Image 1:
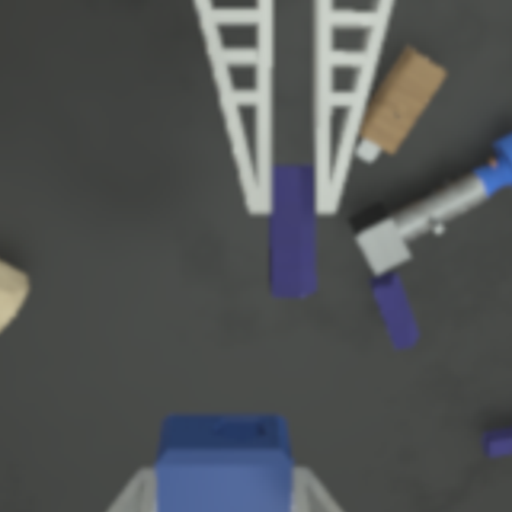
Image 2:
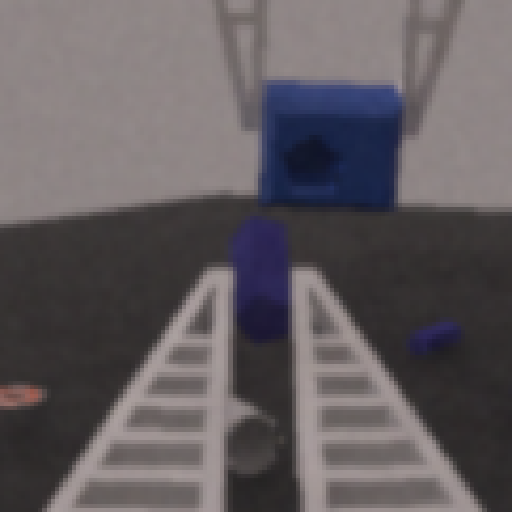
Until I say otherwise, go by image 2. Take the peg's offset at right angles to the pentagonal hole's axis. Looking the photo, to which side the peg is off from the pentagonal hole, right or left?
Left

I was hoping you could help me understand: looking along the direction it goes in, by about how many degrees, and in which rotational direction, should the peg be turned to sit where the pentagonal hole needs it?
20° clockwise

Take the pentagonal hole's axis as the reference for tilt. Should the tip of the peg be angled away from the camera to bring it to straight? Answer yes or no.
yes

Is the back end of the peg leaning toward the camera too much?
No

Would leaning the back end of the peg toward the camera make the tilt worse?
No

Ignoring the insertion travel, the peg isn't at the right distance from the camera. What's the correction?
Bring it closer to the camera.

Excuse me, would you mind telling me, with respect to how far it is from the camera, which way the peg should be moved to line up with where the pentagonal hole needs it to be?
Nearer the camera

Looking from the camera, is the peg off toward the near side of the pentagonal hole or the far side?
Far side
